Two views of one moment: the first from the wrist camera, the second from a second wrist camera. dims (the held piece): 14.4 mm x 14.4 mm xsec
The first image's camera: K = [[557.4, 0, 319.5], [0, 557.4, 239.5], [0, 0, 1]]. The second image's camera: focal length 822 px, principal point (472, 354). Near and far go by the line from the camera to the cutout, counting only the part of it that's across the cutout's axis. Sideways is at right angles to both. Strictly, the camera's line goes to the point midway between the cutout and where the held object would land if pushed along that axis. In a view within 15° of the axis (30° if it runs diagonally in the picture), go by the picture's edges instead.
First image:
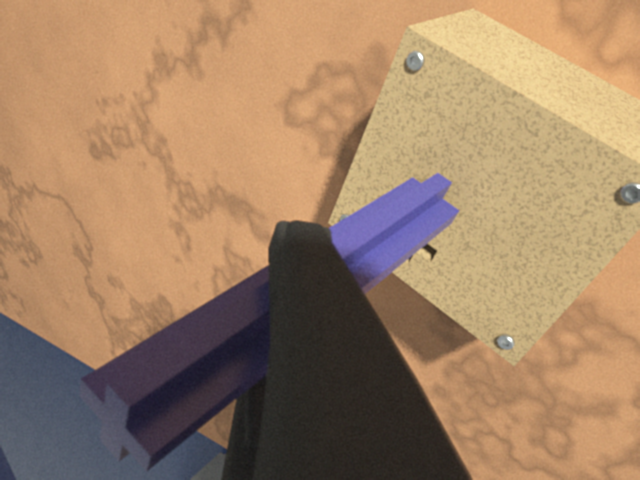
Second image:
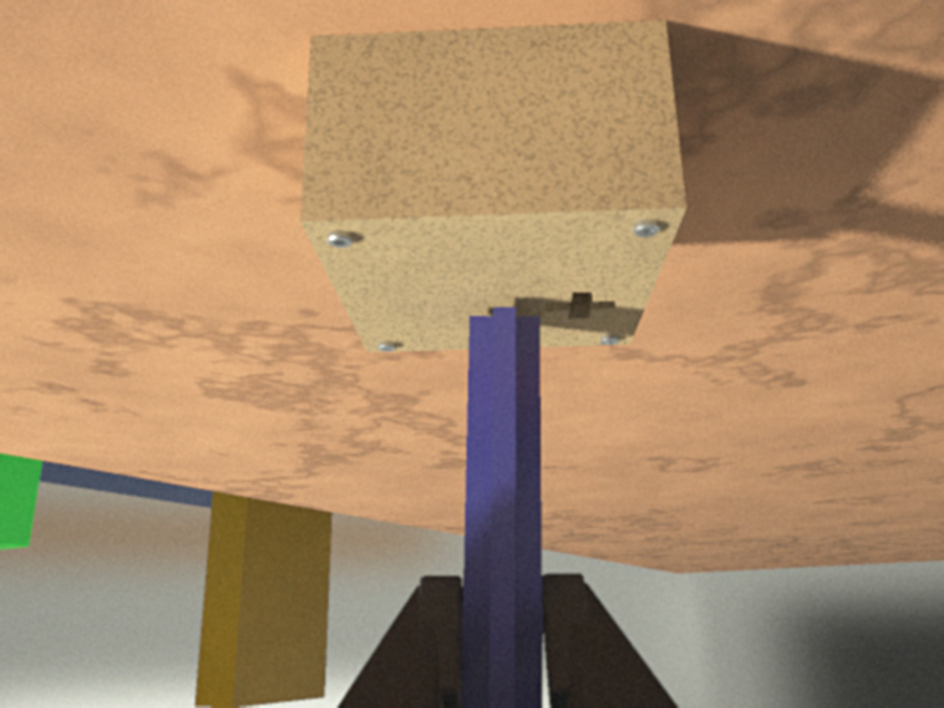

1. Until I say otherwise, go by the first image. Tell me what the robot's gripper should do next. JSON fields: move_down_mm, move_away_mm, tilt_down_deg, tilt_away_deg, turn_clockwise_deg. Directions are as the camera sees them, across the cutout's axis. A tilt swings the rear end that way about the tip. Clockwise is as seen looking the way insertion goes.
{"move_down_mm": 5.0, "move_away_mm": 14.9, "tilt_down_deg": 1, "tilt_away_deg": 2, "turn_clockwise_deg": -1}

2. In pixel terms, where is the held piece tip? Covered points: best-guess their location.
(431, 200)

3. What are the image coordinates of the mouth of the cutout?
(412, 240)

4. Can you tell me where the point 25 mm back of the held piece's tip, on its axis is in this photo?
(379, 237)

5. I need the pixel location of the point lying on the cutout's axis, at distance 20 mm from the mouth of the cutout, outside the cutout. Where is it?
(372, 273)

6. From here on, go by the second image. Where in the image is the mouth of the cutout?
(581, 305)

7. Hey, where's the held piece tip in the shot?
(504, 319)

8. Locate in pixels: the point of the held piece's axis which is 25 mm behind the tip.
(503, 439)

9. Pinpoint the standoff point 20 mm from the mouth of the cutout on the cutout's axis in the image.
(586, 399)

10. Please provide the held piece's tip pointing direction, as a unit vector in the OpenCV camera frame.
[0.02, -0.95, 0.32]

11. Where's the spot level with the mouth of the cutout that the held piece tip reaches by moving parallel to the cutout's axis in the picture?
(504, 308)

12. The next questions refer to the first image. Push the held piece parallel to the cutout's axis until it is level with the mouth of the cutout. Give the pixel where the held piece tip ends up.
(436, 196)

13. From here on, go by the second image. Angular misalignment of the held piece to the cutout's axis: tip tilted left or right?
Right

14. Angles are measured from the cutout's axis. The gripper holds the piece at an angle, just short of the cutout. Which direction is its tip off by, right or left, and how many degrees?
Right, 2 degrees
